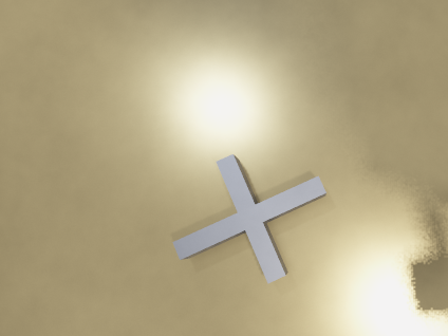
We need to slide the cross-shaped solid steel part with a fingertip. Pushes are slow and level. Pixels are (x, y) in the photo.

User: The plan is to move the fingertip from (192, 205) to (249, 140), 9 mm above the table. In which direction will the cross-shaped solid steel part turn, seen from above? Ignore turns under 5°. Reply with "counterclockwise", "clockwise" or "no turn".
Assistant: clockwise
